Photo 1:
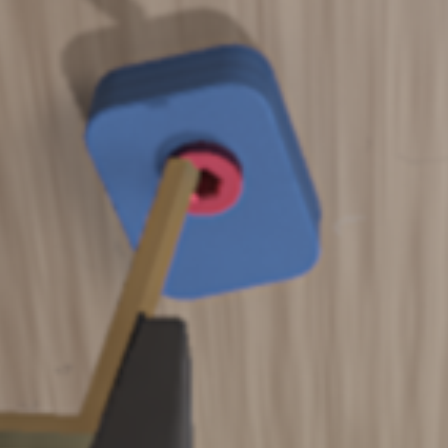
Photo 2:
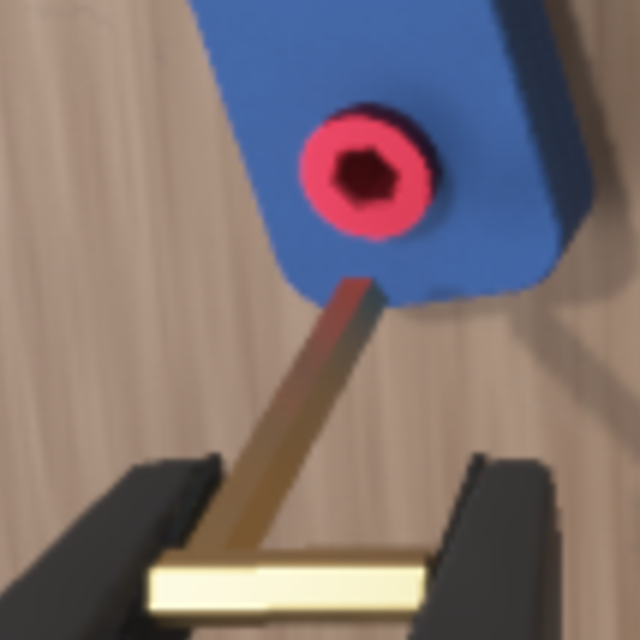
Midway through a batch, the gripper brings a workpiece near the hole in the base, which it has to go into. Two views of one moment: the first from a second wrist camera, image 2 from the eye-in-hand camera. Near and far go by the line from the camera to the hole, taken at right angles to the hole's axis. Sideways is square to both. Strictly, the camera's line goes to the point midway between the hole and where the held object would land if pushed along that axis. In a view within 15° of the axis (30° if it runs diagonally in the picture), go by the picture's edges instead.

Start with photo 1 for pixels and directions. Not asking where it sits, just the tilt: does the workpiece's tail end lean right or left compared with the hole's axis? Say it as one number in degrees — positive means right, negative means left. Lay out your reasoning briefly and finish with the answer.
Leading end at [181, 169]
30 mm back along its center line: [116, 367]
If it were straight, that would be at [154, 355]
The difference has a component of 36.1 px left
At about 9.87 px/mm, that's 36.1 / 9.87 = 3.7 mm
Its tail end leans asin(3.7 / 30) = 7° that way, so its leading end points right
Final answer: -7

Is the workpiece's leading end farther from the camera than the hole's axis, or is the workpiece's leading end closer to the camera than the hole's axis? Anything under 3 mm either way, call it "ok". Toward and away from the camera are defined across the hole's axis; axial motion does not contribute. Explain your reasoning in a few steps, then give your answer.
Photo 1: leading end at [181, 169], hole at [201, 184]
Photo 2: leading end at [360, 299], hole at [365, 178]
Let g be the gap along the axis, d the offset away from photo 1's camera, and s the offset to the right in photo 1
s ≈ -2.6 mm
In photo 1 it looks -1.6 mm out along the axis: 0.64 g + 0.76 d + 0.01 s = -1.6
In photo 2 it looks 7.0 mm out along the axis: 0.56 g - 0.73 d + 0.39 s = 7.0
Solving: g = 5.5 mm, d = -6.7 mm
Final answer: Closer

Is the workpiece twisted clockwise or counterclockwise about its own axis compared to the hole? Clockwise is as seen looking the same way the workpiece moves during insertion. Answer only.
Clockwise

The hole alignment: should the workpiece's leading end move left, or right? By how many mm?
2.6 mm right

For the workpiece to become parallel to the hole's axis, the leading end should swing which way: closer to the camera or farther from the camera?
Farther

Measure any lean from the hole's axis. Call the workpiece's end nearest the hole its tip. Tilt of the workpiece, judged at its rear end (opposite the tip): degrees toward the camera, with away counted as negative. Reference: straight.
-5°

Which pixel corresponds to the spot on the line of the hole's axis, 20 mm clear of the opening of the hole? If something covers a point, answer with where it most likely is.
[186, 298]

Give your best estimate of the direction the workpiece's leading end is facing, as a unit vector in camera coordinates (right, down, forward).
[0.05, -0.59, 0.80]

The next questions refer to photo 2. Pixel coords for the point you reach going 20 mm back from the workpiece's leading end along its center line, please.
[287, 432]

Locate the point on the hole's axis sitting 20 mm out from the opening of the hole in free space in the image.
[254, 310]

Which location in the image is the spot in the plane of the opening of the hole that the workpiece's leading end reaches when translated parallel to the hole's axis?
[388, 263]

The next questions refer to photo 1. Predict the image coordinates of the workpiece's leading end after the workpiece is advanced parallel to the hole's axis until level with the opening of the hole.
[186, 140]

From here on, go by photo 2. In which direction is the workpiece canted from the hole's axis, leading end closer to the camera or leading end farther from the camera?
Farther

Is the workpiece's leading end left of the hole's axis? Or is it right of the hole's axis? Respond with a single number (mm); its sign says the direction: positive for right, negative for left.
5.3

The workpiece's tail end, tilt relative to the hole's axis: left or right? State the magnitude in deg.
4° right
